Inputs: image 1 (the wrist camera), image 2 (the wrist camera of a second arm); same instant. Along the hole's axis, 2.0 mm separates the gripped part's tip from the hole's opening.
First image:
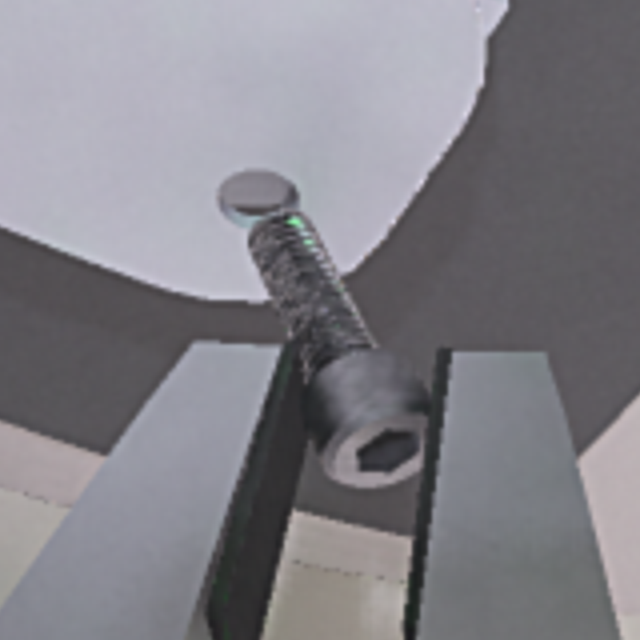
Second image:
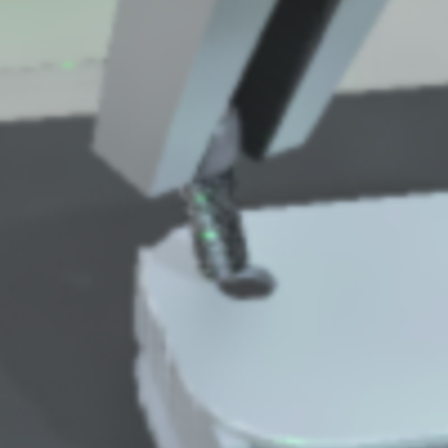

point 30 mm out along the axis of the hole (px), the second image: (269,51)
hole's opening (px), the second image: (245,282)
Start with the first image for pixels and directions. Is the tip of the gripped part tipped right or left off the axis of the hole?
left
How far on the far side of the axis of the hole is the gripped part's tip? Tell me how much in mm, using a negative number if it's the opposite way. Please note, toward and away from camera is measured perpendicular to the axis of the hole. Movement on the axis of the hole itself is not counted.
1.9
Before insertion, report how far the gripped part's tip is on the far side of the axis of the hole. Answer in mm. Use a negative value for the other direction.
1.9
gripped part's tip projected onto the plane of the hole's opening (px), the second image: (222,279)
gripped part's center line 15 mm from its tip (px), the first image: (339,357)
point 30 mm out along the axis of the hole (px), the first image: (252,491)
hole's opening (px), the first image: (258,200)
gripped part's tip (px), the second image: (224,264)
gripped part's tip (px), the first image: (279,234)
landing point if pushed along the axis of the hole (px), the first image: (279,218)
